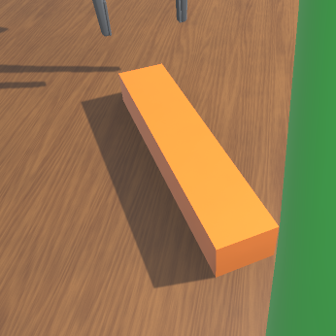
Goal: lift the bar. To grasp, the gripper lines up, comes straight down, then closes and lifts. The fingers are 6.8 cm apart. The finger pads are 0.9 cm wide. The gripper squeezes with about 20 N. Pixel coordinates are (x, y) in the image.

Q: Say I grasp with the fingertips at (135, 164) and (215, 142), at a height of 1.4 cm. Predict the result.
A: It's held firmly, and lifts cleanly.
